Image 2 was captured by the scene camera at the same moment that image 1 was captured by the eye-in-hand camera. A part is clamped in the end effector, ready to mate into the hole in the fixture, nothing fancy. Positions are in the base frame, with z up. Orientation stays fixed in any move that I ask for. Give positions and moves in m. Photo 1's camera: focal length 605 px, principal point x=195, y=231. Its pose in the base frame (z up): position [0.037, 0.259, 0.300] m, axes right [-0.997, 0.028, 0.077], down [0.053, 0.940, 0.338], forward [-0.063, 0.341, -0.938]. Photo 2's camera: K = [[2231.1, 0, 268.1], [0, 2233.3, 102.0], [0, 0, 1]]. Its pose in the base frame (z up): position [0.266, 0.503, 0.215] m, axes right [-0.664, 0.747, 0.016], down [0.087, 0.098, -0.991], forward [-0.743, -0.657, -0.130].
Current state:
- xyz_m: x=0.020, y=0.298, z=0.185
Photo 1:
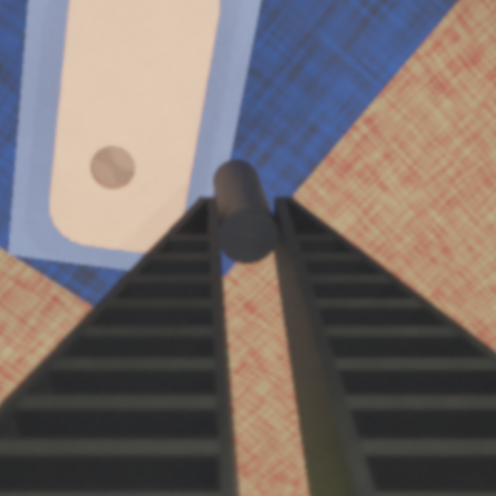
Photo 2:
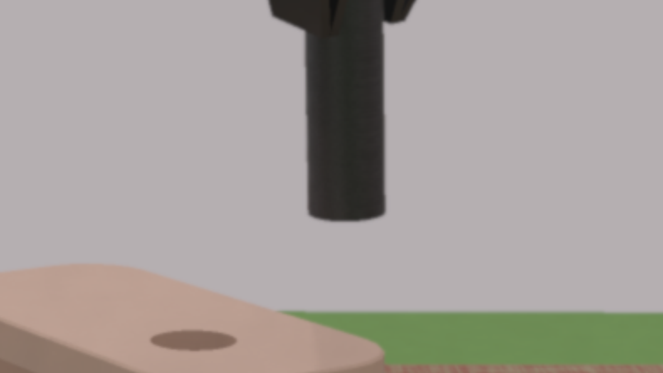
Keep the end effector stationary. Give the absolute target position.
x=0.020, y=0.298, z=0.185
